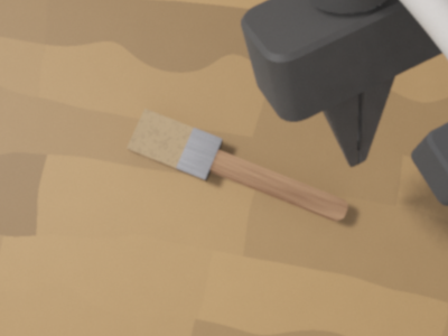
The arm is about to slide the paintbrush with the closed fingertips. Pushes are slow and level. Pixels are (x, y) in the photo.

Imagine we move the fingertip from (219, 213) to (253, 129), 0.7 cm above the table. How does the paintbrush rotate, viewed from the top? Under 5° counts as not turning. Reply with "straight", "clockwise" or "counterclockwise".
counterclockwise
